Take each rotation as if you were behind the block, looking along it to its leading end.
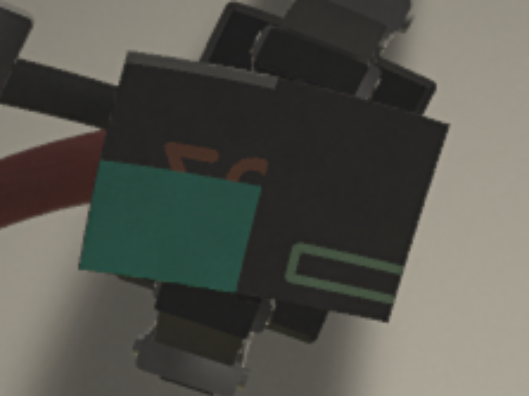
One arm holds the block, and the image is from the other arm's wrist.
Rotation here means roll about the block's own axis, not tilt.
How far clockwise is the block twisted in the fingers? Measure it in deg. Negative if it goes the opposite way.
8
